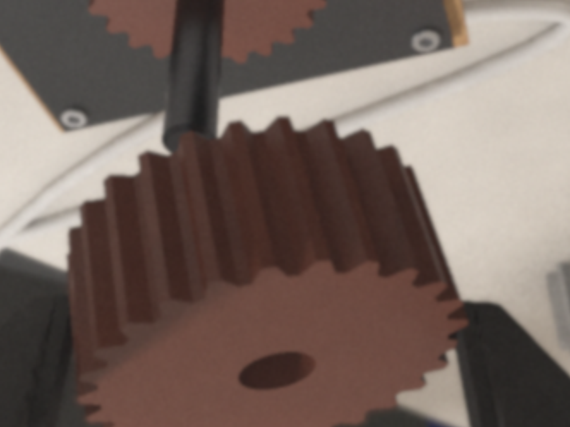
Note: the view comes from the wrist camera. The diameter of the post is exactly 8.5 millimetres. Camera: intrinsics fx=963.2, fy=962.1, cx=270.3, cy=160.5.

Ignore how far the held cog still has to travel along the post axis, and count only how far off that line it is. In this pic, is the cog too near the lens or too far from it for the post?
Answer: Too near
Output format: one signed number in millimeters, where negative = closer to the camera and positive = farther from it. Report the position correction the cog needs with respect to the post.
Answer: 9
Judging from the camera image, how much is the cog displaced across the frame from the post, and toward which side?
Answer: 9 mm toward the right
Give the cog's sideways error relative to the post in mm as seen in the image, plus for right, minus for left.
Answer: +9 mm
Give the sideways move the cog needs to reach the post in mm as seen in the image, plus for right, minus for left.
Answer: -9 mm
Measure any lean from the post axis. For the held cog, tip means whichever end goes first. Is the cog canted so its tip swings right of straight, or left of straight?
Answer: Left
